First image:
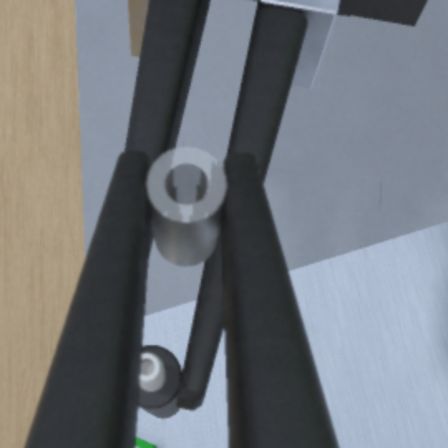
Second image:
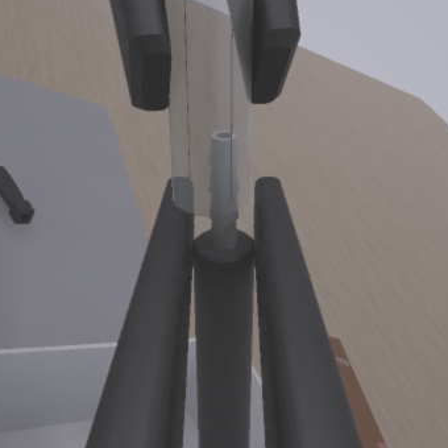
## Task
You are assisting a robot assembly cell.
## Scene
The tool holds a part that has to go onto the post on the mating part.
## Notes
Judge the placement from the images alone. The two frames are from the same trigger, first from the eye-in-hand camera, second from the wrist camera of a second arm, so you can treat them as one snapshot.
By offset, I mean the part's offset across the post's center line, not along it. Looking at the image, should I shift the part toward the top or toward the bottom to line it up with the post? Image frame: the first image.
Shift it toward the bottom of the image.

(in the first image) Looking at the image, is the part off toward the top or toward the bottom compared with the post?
It's off toward the top of the image.

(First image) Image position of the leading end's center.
(185, 236)

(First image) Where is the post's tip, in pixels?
(146, 367)

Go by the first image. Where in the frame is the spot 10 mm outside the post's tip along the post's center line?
(143, 362)

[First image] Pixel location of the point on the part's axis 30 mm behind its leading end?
(186, 188)

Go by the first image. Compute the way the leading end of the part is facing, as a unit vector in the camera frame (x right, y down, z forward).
[0.04, 0.32, 0.95]

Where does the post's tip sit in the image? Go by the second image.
(224, 135)

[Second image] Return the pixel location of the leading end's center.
(210, 198)

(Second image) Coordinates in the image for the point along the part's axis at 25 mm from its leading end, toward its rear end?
(209, 33)

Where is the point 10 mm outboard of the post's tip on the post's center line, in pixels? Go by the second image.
(224, 83)

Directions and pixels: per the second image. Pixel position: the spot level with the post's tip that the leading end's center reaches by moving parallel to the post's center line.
(210, 199)

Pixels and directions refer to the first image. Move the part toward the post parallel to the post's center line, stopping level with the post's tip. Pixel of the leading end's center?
(185, 236)

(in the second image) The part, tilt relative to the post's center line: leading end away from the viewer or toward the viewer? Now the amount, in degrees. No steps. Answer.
0.0°
